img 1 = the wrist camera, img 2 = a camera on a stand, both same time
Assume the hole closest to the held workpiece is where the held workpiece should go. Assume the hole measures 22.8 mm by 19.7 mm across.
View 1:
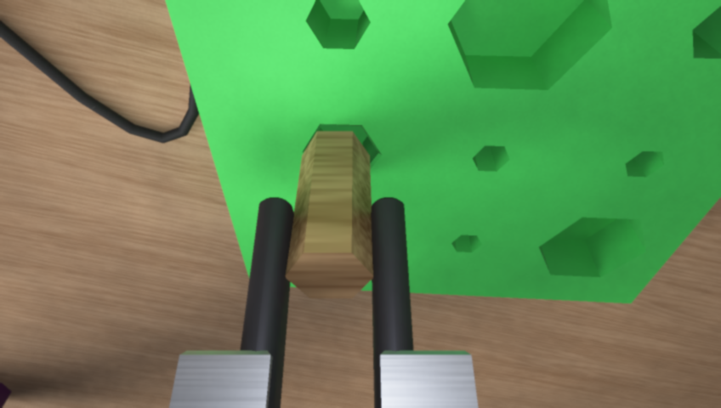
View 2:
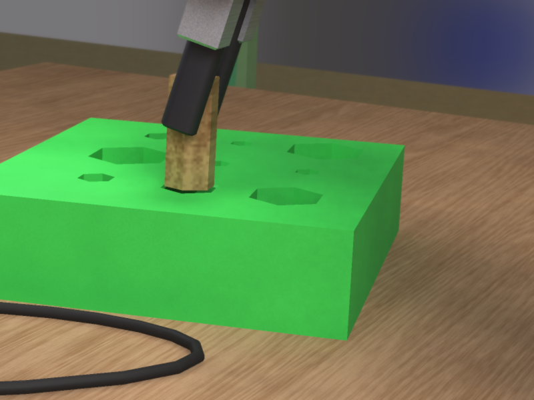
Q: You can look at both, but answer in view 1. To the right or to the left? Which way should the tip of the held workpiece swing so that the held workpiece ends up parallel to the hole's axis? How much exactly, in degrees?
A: Right, 3 degrees

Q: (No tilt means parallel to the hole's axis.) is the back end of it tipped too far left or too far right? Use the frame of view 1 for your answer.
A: right
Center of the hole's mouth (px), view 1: [341, 153]
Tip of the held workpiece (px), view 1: [335, 155]
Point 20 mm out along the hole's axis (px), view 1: [336, 198]
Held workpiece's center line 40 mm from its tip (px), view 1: [330, 258]
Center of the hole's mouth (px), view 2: [189, 186]
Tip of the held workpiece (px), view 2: [189, 185]
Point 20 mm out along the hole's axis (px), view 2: [191, 139]
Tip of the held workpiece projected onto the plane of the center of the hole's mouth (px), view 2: [189, 187]
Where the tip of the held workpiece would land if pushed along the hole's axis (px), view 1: [336, 154]
